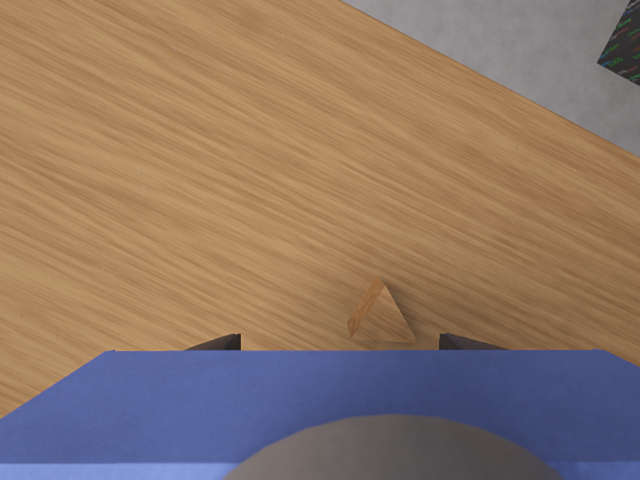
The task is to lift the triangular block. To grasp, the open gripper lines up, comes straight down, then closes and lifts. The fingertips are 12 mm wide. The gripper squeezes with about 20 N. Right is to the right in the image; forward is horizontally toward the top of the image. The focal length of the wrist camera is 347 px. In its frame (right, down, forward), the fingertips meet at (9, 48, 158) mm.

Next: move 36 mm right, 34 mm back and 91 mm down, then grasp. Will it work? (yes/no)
no

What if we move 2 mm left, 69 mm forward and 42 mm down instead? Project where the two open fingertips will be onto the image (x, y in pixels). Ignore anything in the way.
(252, 197) and (413, 197)

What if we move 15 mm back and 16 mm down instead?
(249, 363) and (427, 362)

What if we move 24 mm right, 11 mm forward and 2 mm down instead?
(294, 320) and (489, 320)

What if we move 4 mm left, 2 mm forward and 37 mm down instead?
(248, 316) and (409, 316)

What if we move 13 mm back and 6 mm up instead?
(238, 380) and (442, 379)

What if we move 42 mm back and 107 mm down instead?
(272, 346) and (389, 346)

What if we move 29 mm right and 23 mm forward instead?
(304, 295) and (503, 295)

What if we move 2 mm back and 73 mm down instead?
(265, 306) and (400, 306)
